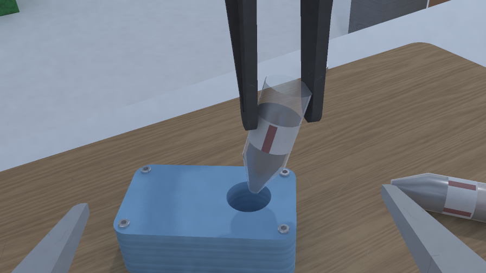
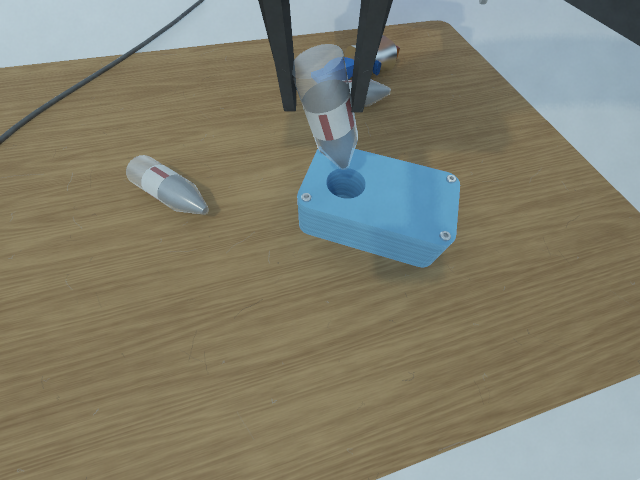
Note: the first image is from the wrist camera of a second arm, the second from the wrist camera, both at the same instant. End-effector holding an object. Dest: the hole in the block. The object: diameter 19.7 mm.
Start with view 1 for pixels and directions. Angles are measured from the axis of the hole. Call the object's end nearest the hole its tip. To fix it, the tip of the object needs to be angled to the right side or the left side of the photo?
It needs to be angled to the right side.
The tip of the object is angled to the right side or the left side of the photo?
It is angled to the left side.
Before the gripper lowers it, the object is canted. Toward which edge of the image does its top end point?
Right
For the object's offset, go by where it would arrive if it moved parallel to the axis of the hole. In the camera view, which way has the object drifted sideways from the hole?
To the right
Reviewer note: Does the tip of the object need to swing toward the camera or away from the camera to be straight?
The tip needs to swing 4° away from the camera.
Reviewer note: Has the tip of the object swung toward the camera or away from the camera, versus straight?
The tip has swung 4° toward the camera.
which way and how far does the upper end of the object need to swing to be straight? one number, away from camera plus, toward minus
-4°
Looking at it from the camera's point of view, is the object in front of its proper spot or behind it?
front
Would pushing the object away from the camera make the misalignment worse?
No
